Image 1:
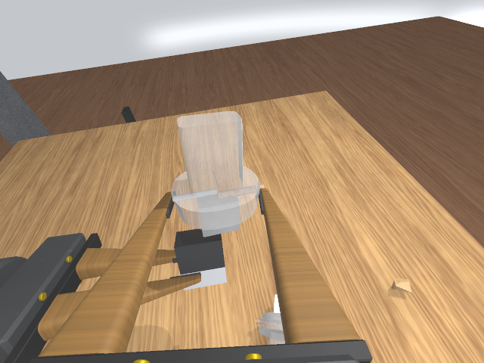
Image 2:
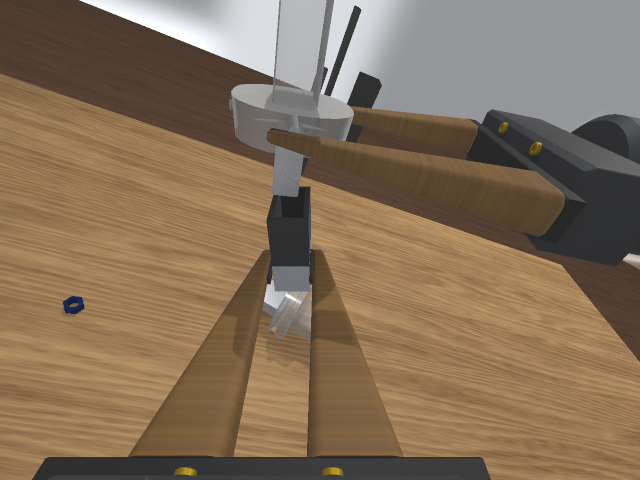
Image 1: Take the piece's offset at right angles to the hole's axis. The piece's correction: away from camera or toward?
Toward the camera.
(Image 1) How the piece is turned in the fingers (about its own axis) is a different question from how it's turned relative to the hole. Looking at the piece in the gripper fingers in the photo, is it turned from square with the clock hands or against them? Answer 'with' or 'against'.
against
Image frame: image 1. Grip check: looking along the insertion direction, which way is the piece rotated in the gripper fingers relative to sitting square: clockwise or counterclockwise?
Counterclockwise
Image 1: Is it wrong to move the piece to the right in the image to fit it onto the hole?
Yes
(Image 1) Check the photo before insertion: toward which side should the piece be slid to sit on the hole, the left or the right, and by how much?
The left, 17.3 mm
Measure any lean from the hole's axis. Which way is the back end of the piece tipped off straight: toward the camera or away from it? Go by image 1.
The back end is tipped toward the camera.
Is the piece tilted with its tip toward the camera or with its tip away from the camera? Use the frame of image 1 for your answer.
It's tilted 10° with its tip away from the camera.
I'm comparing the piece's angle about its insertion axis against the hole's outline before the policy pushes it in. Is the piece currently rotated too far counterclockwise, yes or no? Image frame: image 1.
Yes.
